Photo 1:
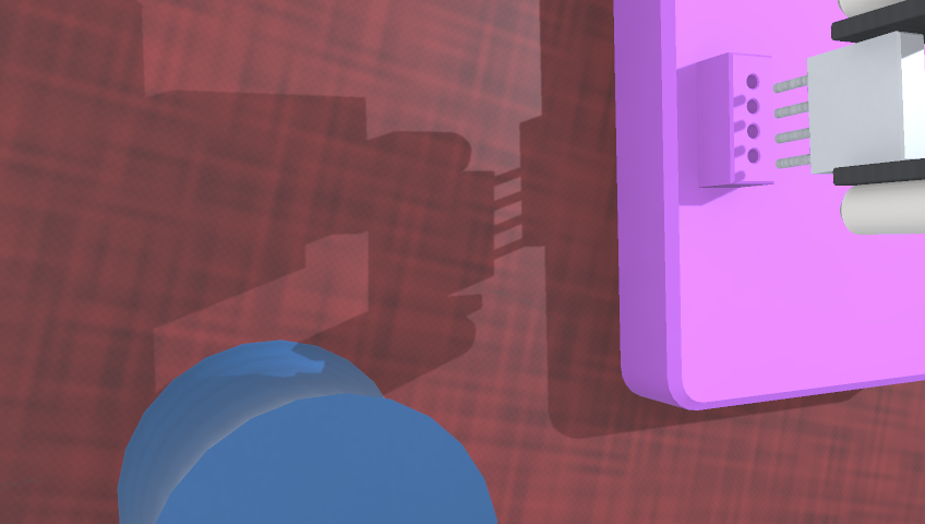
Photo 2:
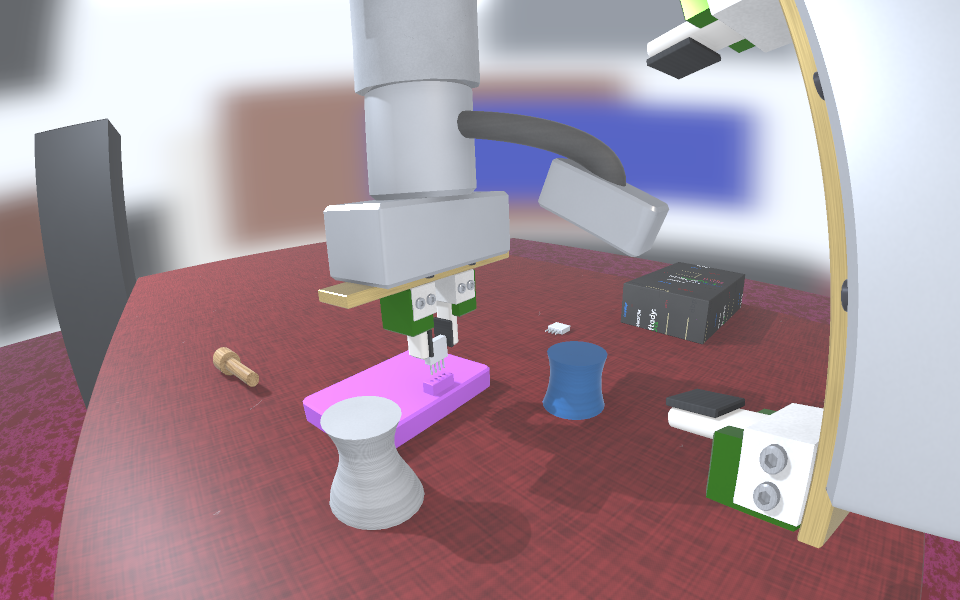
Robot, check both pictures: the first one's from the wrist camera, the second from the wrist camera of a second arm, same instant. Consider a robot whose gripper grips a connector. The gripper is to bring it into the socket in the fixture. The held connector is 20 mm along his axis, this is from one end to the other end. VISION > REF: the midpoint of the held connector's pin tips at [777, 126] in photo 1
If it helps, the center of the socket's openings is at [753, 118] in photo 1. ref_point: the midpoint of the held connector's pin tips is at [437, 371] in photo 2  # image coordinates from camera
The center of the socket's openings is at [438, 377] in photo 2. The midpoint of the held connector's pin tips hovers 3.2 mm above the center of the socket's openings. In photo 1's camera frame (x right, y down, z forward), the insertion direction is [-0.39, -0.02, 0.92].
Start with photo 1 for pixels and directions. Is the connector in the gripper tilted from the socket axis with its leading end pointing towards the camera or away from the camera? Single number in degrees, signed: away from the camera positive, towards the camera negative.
-1
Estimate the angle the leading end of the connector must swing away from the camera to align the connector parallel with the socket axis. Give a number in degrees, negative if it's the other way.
+1
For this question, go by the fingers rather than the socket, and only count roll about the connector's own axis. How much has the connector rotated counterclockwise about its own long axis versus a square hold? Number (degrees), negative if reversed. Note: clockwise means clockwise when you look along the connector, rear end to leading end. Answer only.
0
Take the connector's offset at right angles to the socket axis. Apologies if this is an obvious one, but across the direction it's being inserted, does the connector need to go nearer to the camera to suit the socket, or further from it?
nearer
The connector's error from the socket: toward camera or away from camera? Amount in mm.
Away from camera, 1.1 mm.
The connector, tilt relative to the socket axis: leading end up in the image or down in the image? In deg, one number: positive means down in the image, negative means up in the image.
+1
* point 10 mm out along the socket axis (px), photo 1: [809, 107]
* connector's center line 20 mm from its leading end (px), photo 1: [911, 97]
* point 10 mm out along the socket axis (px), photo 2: [437, 362]
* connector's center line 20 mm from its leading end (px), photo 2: [434, 340]
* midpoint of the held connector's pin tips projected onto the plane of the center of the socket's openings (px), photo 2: [438, 375]
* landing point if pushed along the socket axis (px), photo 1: [760, 129]
